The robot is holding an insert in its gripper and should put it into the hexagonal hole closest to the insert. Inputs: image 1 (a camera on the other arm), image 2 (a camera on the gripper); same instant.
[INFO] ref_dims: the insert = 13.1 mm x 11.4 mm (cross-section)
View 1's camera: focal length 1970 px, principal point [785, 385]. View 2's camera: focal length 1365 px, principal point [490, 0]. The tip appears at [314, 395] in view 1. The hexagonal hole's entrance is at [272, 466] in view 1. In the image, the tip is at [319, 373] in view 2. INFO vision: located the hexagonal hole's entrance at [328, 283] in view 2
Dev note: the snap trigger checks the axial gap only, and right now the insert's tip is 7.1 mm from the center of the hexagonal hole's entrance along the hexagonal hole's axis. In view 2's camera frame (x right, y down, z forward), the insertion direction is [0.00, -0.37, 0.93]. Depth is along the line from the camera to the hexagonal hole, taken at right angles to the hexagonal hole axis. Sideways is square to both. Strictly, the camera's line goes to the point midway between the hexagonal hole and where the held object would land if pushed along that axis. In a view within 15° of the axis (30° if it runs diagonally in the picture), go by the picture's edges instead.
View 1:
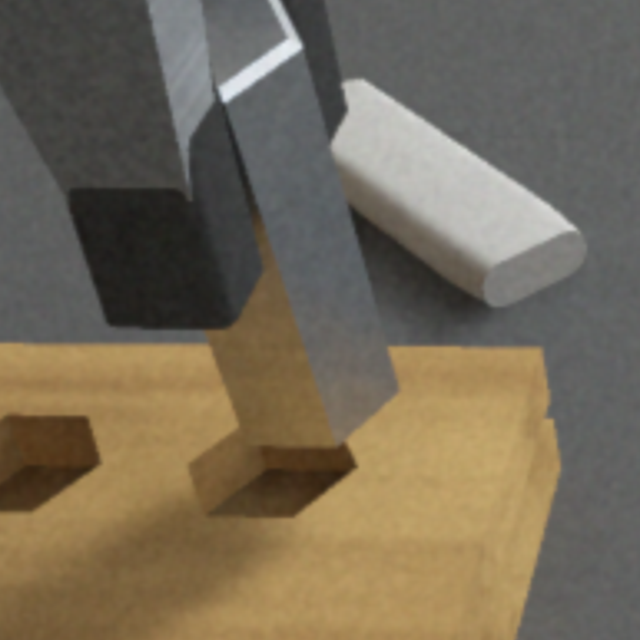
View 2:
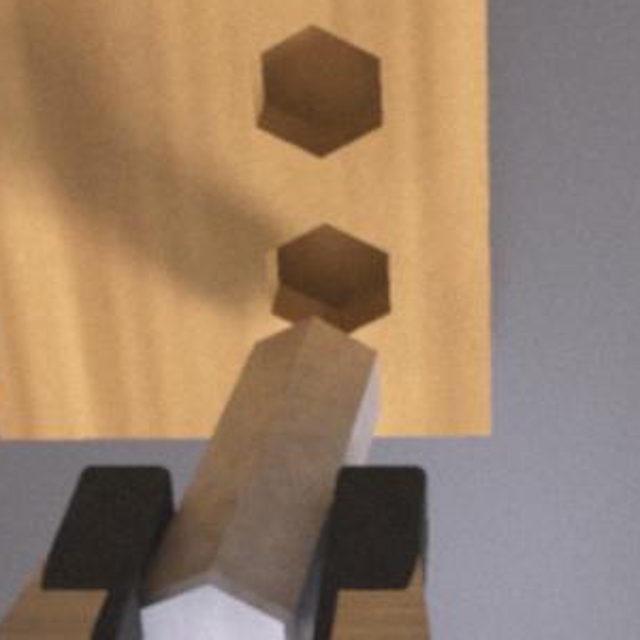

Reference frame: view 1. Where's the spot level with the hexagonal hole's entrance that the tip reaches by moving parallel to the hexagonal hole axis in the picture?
[333, 469]

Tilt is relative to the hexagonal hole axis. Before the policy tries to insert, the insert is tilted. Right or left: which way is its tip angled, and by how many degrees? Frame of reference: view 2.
Right, 7 degrees

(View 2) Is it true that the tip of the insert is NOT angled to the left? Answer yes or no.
yes

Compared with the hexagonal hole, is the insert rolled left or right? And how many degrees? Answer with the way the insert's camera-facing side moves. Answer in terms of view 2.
right, 1°

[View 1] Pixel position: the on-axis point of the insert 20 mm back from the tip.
[244, 182]

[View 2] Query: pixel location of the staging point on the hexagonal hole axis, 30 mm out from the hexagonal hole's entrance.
[284, 509]

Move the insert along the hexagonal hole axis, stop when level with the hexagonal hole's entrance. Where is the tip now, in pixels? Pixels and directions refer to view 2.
[328, 326]

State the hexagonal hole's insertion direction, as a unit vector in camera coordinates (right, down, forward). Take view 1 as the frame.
[0.05, 0.79, 0.61]

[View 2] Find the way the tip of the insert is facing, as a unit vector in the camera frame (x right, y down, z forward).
[0.12, -0.37, 0.92]

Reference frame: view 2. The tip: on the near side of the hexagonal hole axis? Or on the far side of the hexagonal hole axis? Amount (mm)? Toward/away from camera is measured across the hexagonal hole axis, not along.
far side, 5 mm

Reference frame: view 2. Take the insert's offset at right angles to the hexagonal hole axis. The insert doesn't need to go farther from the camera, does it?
No, it doesn't.

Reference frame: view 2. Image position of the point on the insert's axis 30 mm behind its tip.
[220, 634]

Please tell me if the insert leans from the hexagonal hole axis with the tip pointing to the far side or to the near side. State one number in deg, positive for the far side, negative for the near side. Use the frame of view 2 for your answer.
-1
